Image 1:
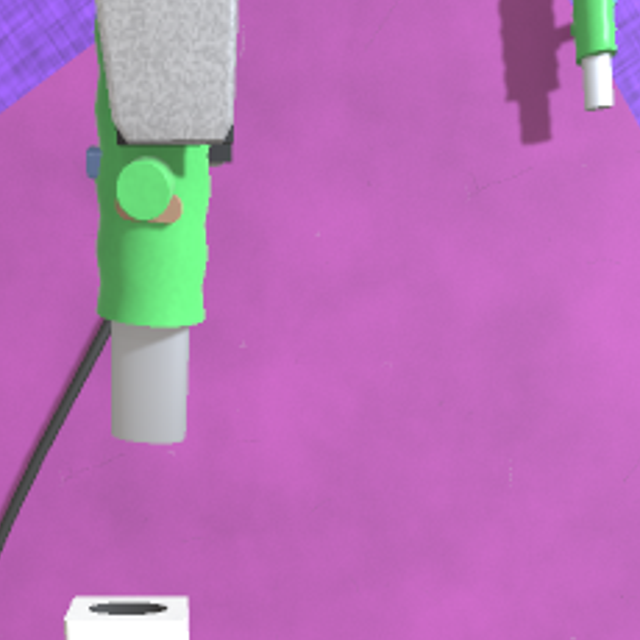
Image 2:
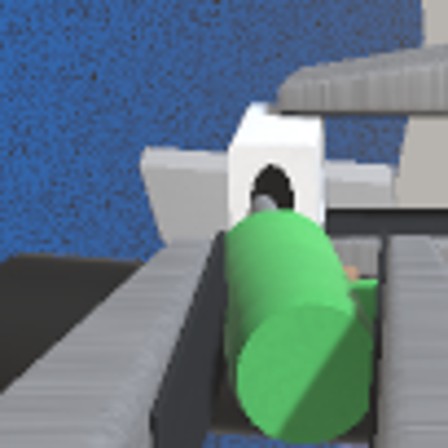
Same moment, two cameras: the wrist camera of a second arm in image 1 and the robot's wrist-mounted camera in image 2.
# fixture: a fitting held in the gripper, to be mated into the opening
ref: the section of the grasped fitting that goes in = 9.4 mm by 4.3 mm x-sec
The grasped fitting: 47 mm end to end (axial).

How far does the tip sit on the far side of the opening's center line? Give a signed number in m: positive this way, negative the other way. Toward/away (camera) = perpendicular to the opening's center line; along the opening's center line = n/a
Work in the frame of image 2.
-0.0036

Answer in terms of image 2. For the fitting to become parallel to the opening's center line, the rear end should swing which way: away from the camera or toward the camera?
Away

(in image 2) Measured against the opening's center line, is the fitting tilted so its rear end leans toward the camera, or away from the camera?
Toward

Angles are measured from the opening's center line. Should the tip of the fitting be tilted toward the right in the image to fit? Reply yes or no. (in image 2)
yes

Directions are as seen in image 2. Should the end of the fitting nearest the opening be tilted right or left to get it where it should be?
right
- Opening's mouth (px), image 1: (128, 608)
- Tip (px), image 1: (148, 437)
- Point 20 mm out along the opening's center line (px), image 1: (123, 460)
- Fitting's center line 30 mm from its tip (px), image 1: (153, 177)
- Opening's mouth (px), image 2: (272, 205)
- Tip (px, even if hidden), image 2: (263, 235)
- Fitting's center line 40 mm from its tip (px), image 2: (300, 348)
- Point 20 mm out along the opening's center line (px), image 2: (256, 255)
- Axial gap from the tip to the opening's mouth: 0.0232 m
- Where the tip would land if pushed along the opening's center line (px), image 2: (281, 180)
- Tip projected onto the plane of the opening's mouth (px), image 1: (152, 611)

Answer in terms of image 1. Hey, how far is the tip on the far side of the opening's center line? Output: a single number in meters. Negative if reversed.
-0.0015

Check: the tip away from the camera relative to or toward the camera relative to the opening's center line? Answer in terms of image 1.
Toward
